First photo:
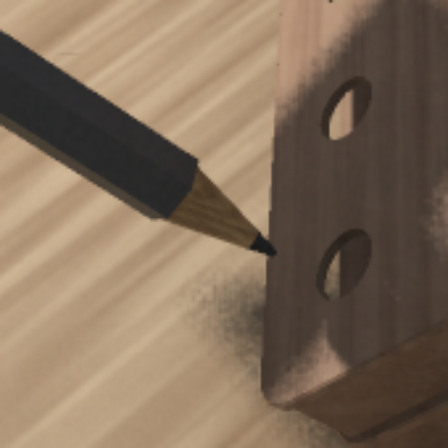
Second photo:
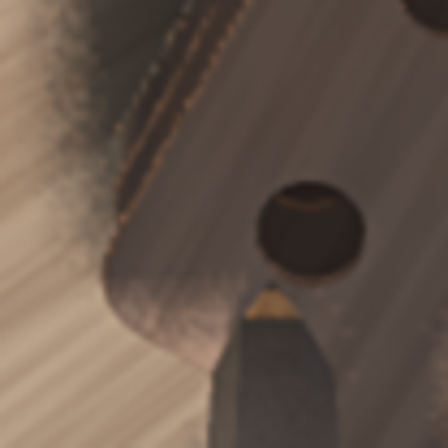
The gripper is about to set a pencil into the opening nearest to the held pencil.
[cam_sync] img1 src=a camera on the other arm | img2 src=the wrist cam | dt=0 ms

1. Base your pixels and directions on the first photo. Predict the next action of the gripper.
Tilt the pencil's back end 2° toward the bottom of the picture and 8° to the near side, pivoting on its leading end. Move the pencil 4 mm toward the top of the picture and 1 mm to the near side. Then guide it straight in.
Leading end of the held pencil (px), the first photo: (274,253)
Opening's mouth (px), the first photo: (343,263)
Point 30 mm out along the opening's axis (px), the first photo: (183,168)
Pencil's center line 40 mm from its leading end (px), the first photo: (36,101)
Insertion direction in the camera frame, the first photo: [0.68, 0.49, 0.55]
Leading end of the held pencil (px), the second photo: (272,288)
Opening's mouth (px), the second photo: (310,234)
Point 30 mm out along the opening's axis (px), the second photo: (319,419)
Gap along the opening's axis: 10 mm
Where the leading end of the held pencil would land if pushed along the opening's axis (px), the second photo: (272,232)
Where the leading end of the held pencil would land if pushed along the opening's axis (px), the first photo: (326,284)
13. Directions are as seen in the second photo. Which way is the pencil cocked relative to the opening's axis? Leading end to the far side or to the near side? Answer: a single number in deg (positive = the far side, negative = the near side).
8
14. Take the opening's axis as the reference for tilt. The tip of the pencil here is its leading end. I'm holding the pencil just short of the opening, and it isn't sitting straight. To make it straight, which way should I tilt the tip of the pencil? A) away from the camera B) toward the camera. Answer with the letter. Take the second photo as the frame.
B
